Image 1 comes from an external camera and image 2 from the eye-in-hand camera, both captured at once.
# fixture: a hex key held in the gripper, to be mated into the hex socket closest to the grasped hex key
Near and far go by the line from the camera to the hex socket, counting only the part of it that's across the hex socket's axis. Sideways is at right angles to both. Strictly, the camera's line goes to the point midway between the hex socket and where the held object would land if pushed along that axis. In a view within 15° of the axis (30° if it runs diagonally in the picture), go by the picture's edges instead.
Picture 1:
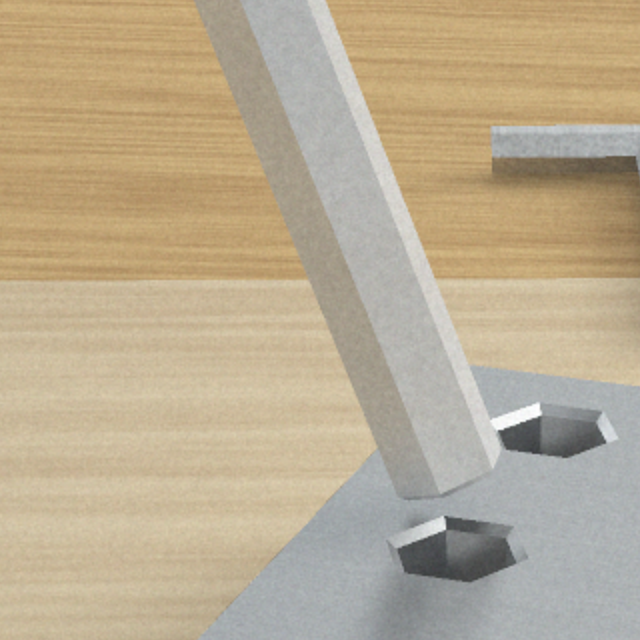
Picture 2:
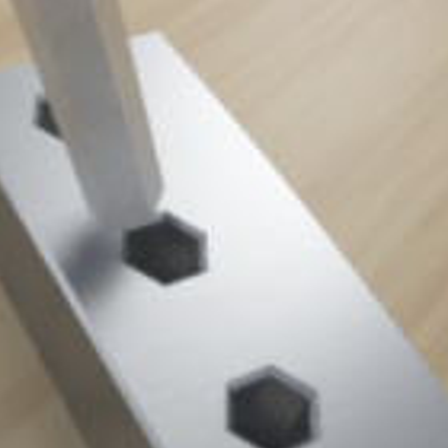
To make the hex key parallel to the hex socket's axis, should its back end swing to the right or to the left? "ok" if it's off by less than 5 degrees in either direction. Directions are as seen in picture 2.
right
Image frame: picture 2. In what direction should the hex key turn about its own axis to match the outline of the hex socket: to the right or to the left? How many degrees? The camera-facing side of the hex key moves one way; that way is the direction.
18 degrees right
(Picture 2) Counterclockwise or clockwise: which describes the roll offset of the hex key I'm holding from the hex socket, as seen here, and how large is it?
Clockwise, 18°.
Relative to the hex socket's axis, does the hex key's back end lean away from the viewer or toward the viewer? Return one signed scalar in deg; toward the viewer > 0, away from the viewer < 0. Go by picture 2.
14
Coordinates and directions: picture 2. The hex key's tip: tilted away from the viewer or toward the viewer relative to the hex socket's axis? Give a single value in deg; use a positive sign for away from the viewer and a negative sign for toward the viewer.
14
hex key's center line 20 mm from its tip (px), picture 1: [366, 264]
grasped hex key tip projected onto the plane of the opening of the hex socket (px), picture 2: [122, 217]
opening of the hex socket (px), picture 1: [456, 548]
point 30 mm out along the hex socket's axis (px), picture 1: [448, 207]
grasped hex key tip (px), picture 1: [452, 479]
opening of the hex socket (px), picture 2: [165, 247]
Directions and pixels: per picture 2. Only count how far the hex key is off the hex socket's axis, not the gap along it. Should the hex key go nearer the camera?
Yes
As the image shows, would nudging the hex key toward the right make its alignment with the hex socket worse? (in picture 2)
No
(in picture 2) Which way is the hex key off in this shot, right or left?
It's off to the left.
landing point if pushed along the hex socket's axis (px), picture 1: [453, 512]
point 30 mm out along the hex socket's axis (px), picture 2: [217, 59]
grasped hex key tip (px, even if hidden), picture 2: [126, 200]
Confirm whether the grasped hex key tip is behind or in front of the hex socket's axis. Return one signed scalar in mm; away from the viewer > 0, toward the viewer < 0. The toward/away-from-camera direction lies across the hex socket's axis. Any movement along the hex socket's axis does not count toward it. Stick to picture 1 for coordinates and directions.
6.9
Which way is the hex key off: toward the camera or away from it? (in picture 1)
Away from the camera, 6.9 mm.
